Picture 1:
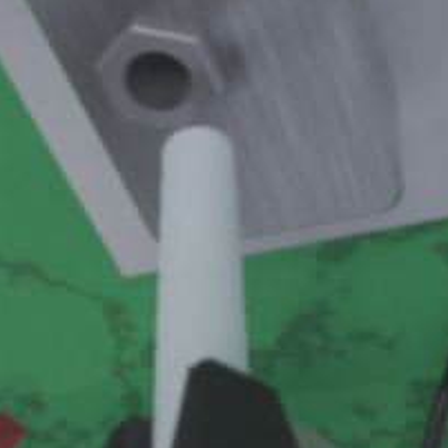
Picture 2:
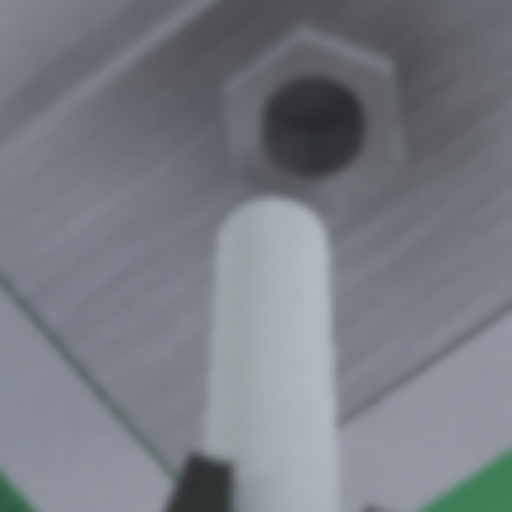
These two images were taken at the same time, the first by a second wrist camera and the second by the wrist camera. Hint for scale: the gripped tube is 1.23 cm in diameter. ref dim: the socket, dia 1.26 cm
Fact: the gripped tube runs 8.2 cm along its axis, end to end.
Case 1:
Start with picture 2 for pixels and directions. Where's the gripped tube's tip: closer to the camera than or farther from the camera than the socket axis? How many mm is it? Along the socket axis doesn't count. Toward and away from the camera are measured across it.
farther, 10.6 mm
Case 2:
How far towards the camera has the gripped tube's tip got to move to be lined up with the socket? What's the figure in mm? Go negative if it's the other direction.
10.6
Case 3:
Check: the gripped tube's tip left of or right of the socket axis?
left
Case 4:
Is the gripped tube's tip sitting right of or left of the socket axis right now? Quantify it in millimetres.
left, 5.1 mm
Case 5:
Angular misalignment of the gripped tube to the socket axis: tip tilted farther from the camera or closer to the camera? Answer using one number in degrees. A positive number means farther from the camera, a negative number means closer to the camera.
-10
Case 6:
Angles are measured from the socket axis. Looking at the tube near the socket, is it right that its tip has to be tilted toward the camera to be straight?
No
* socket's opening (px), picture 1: (157, 81)
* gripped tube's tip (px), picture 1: (198, 155)
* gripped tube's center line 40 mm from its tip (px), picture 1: (201, 337)
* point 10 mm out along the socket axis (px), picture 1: (146, 111)
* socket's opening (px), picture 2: (313, 127)
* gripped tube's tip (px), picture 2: (272, 246)
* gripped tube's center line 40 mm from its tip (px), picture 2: (271, 460)
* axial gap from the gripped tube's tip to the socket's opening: 10.9 mm
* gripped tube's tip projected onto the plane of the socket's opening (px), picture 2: (272, 214)
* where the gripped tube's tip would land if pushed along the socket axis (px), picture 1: (207, 120)
